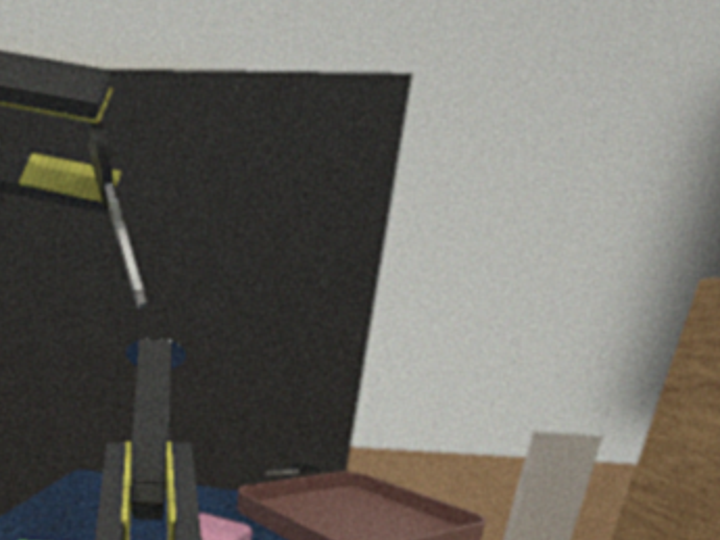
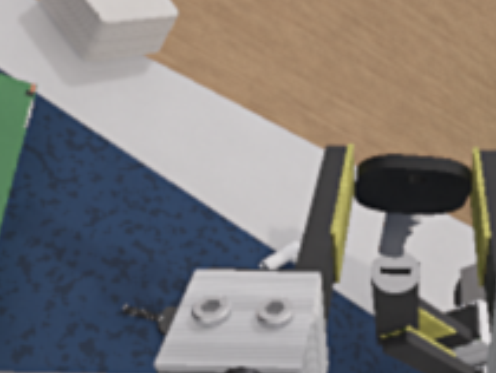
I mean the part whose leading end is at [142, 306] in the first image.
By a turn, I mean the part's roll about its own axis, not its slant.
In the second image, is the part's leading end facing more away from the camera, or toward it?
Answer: away
